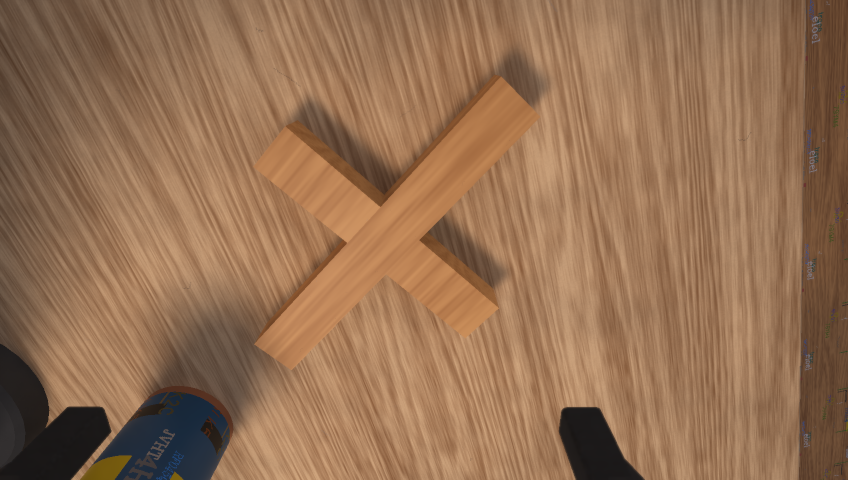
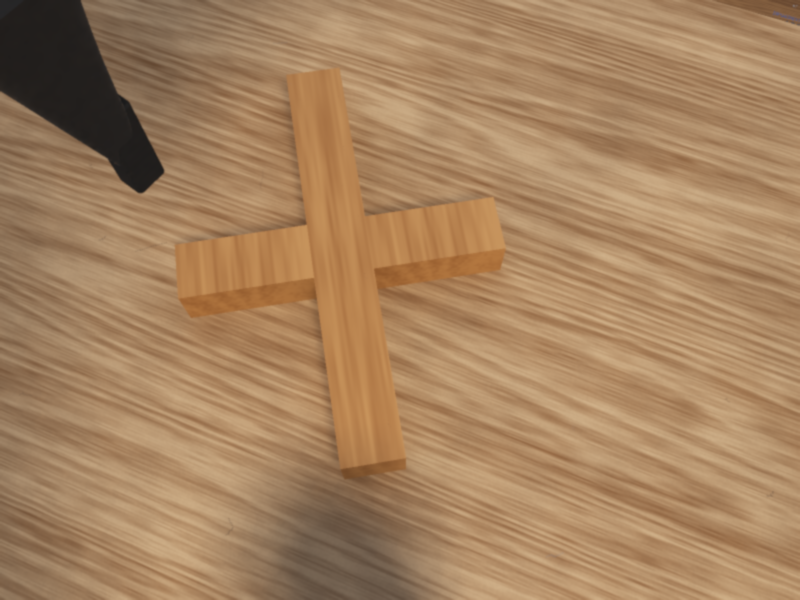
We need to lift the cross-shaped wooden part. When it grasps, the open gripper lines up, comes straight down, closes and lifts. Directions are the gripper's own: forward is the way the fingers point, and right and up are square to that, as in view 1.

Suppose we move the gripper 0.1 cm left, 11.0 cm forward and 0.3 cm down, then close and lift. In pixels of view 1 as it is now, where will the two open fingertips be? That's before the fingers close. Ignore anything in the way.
(270, 242) and (489, 241)

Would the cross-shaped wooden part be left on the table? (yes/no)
yes

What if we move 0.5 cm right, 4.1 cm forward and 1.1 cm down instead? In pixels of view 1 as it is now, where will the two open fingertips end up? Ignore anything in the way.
(222, 350) and (537, 350)
